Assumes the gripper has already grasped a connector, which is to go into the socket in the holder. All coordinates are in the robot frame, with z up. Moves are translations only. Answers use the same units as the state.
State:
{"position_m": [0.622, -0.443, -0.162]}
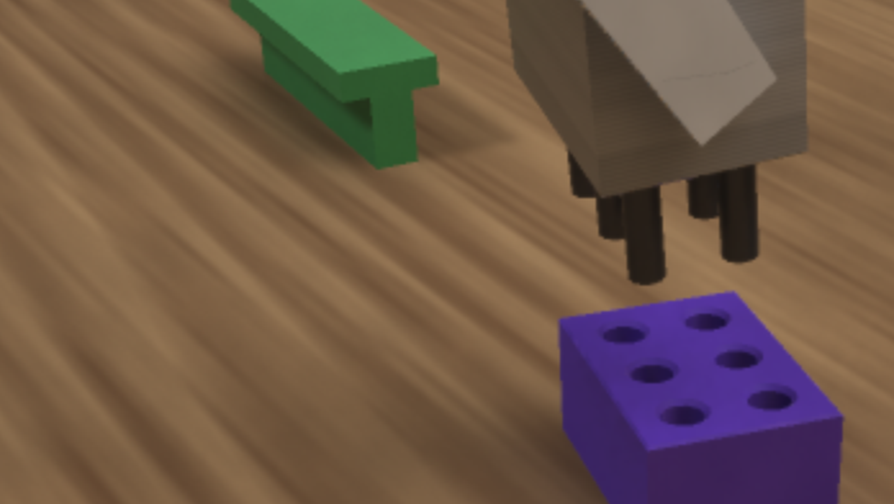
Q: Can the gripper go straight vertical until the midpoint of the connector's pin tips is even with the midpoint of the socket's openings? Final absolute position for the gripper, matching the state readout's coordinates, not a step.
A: [0.622, -0.443, -0.183]

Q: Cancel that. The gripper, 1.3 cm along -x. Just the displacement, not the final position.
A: [-0.013, 0.000, 0.000]
